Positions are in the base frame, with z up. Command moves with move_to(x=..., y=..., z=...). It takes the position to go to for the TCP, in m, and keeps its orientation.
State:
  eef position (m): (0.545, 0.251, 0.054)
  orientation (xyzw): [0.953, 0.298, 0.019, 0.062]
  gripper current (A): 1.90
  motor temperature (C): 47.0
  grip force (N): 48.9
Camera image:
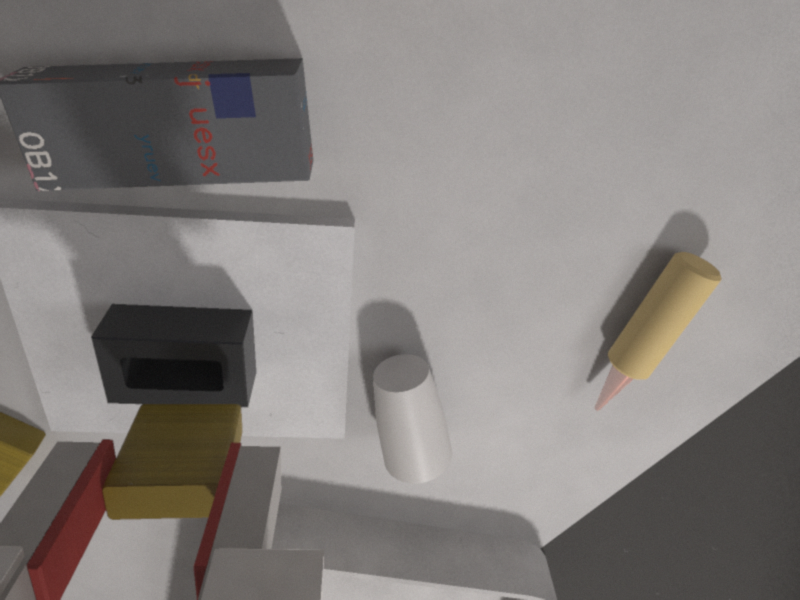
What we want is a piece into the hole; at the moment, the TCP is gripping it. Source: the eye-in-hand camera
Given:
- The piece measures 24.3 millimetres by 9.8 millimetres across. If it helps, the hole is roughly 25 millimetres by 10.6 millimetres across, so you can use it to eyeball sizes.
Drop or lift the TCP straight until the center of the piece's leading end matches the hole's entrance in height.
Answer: move_to(x=0.545, y=0.251, z=0.045)

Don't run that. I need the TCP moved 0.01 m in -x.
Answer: move_to(x=0.535, y=0.251, z=0.054)
